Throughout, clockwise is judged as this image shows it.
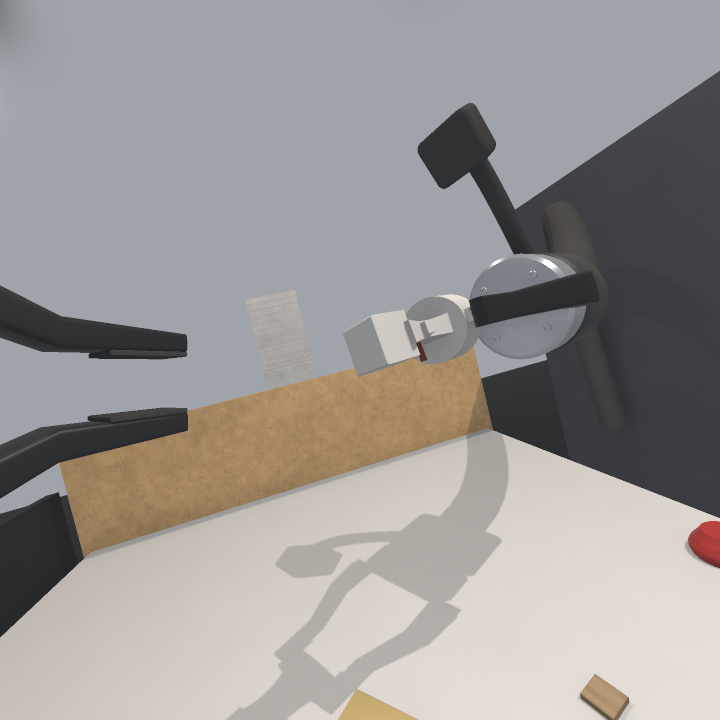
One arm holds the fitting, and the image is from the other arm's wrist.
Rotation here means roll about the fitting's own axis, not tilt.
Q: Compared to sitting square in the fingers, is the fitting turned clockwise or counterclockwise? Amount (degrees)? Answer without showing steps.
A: 7 degrees counterclockwise
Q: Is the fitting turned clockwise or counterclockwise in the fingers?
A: Counterclockwise
